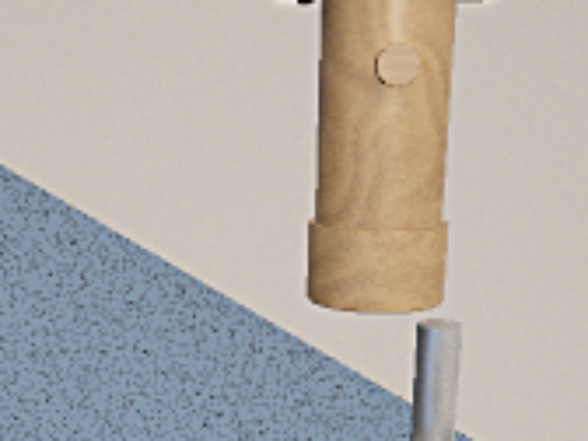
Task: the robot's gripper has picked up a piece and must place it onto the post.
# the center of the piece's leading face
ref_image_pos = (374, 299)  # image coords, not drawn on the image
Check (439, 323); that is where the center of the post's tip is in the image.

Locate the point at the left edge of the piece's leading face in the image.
(306, 297)

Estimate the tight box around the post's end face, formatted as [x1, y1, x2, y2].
[417, 319, 462, 329]

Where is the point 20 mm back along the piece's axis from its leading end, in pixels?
(382, 128)

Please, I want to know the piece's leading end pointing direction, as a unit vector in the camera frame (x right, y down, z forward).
[0.00, 0.95, 0.30]

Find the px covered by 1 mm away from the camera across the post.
1.9

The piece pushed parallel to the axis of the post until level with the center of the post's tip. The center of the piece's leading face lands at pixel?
(373, 314)

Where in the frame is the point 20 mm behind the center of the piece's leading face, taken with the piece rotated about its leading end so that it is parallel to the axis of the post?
(382, 128)

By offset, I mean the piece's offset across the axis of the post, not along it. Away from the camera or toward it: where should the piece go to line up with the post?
Toward it

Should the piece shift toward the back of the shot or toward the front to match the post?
Toward the front

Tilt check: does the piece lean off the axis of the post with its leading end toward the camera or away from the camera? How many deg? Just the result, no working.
0.0°

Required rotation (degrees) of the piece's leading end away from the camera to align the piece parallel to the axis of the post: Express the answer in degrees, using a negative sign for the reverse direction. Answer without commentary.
0.0

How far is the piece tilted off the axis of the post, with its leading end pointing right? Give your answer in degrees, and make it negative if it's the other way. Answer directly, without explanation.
0.0

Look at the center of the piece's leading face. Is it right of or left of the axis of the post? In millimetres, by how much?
left, 7.8 mm

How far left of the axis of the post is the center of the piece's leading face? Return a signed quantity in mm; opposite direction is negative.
7.8
